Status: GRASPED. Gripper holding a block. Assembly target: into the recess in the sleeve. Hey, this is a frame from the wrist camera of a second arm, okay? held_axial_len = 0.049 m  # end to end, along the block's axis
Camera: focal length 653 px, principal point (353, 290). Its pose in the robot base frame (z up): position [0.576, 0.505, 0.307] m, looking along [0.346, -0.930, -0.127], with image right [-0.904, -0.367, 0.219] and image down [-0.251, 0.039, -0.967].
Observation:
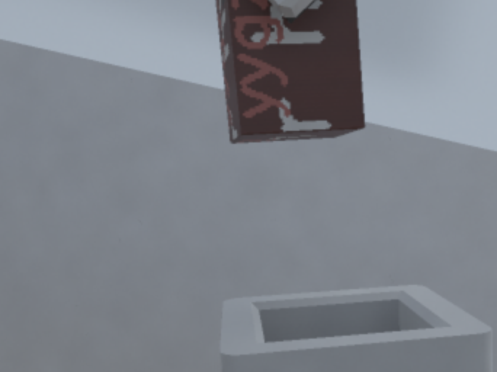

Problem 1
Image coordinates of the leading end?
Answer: (293, 136)
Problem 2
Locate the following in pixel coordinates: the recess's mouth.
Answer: (340, 313)
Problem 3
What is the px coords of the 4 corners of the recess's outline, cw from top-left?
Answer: (258, 303), (398, 292), (441, 325), (265, 340)
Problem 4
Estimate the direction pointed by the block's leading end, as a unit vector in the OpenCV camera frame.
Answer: [0.07, 0.98, 0.17]
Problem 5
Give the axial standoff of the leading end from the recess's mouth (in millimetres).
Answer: 27 mm
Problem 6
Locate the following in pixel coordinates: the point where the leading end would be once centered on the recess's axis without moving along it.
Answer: (332, 135)
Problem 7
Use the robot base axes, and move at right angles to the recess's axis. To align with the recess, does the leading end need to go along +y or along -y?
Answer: -y
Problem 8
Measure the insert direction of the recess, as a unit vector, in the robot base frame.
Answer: [-0.22, -0.16, -0.96]
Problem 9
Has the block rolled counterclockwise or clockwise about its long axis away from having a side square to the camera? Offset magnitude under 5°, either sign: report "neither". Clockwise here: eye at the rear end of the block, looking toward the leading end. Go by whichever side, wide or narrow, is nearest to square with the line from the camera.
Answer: counterclockwise
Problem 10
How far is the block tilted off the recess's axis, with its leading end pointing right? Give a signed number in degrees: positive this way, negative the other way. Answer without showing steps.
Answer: 2
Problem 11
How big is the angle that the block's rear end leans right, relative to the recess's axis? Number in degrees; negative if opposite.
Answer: -2
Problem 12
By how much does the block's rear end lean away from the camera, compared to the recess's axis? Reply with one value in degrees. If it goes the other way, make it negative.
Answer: 1
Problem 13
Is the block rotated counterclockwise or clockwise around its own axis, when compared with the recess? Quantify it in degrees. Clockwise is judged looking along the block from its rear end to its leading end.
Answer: counterclockwise, 5°
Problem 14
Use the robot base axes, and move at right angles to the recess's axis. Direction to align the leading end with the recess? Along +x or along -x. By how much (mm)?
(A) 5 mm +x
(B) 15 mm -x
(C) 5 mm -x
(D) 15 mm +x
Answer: C
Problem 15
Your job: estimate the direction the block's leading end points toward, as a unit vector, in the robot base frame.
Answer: [-0.25, -0.15, -0.96]
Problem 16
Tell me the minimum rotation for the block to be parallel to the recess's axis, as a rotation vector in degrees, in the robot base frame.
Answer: [0, -2, 0]
